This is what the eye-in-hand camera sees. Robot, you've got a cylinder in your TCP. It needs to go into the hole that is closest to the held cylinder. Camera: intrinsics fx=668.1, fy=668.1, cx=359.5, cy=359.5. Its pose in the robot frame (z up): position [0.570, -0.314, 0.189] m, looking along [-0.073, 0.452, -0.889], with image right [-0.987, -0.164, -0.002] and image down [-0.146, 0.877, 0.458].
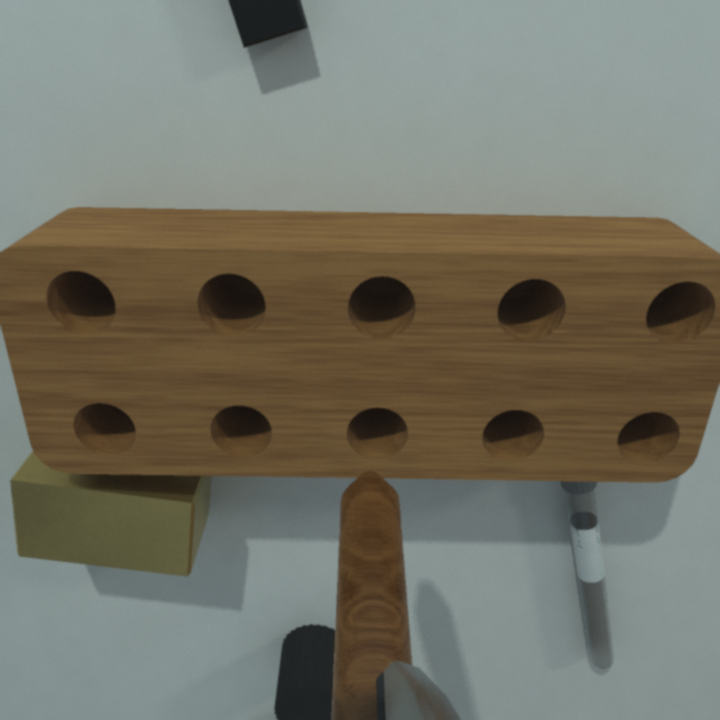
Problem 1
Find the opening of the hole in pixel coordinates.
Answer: (377,433)

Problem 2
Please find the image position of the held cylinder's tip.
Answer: (369,480)

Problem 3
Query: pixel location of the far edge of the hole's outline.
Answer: (377,459)

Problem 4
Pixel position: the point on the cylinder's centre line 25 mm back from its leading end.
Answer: (371,556)

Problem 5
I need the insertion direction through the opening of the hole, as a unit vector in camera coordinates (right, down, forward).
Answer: [0.00, -0.46, 0.89]

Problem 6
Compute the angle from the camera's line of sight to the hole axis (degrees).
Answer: 34

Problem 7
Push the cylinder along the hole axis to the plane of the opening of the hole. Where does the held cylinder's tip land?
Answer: (368,423)

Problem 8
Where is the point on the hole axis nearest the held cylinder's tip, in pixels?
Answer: (379,491)

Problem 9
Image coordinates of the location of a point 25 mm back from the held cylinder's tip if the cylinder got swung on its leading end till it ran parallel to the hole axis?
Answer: (371,556)

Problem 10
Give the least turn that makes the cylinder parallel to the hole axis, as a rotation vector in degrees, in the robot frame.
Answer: [0, 0, 0]

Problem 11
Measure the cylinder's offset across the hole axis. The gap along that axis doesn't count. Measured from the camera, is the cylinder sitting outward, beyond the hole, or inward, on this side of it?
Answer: Inward

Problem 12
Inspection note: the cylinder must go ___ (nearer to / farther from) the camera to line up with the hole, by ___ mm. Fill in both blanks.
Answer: Farther from, 3.4 mm

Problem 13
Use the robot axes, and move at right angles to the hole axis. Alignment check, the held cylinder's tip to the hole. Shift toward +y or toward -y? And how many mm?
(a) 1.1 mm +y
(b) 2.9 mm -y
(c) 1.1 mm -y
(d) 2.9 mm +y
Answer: d

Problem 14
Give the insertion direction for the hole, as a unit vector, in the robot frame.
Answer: [0.00, 0.00, -1.00]

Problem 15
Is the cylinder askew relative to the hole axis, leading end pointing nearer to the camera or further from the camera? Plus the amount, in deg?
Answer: 0 degrees
